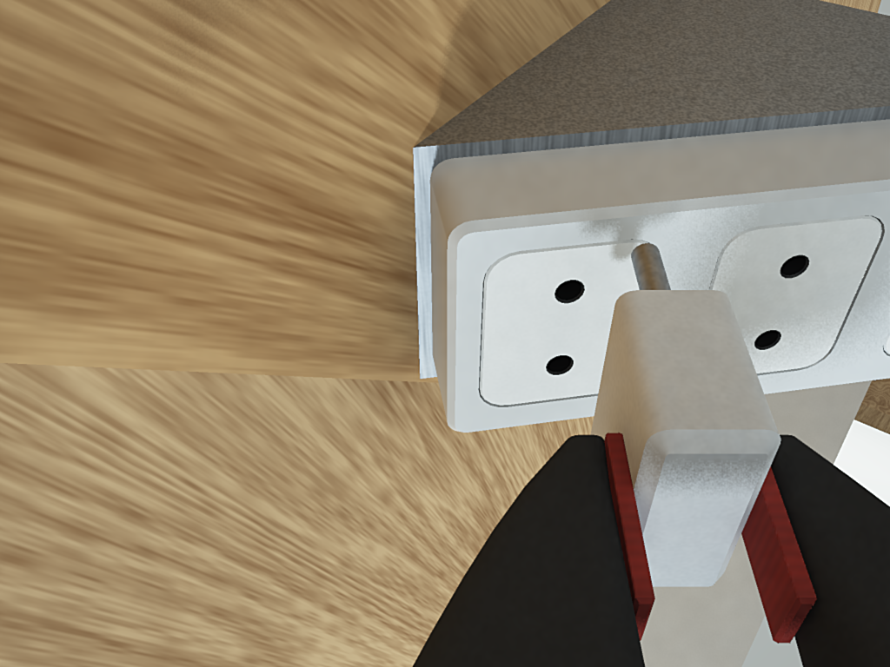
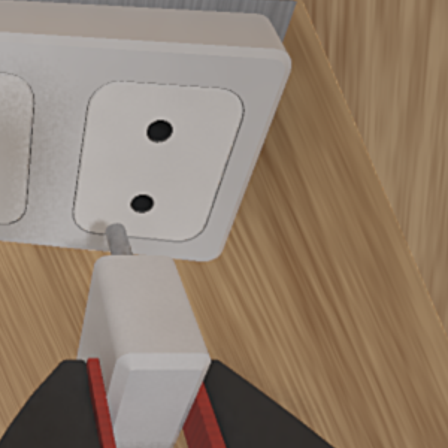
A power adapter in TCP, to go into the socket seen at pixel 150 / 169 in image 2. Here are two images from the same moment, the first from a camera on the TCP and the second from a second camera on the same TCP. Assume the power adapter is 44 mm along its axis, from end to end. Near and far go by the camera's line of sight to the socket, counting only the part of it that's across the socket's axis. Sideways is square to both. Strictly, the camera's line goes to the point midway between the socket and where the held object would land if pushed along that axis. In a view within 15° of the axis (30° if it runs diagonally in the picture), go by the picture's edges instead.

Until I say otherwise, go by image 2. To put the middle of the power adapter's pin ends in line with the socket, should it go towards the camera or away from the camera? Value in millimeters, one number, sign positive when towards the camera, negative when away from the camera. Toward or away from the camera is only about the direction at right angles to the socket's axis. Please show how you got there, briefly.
Image 2: tip at (108, 261), socket at (150, 169)
Image 1: tip at (635, 298), socket at (564, 329)
Let g be the gap along the axis, d the offset away from image 2's camera, and s the offset to the right in image 2
s ≈ -10.2 mm
In image 2 it looks 19.7 mm out along the axis: 0.53 g + 0.85 d + 0.06 s = 19.7
In image 1 it looks -0.7 mm out along the axis: 0.73 g - 0.68 d - 0.11 s = -0.7
Solving: g = 12.5 mm, d = 16.1 mm
Answer: 16.1
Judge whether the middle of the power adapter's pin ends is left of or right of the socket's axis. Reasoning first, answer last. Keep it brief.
Tip at (108, 261), socket at (150, 169)
Gap along the axis ≈ 12.6 mm
Pushed straight in, it lands at (108, 228)
Its miss has a component of 44.3 px left
Scale that way ≈ 4.35 px/mm
Offset = 44.3 / 4.35 = 10.2 mm
Answer: Left
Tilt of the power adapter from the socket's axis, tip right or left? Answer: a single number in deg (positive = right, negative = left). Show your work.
Tip at (108, 261)
30 mm back along its center line: (133, 361)
If it were straight, that would be at (107, 360)
The difference has a component of 25.2 px right
At about 5.22 px/mm, that's 25.2 / 5.22 = 4.8 mm
Its tail end leans asin(4.8 / 30) = 9° that way, so its tip points left
Answer: -9
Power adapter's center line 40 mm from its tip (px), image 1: (685, 501)
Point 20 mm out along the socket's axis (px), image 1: (595, 408)
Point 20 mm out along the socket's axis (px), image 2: (155, 222)
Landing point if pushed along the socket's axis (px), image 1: (611, 251)
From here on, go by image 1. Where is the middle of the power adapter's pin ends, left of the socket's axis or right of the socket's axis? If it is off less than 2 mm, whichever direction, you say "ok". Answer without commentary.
Right
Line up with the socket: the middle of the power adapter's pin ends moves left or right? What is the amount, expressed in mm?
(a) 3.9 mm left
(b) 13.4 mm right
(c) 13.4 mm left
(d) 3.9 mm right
c
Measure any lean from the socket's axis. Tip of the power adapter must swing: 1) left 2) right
1
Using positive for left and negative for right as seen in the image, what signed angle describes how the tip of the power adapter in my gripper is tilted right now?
-9°
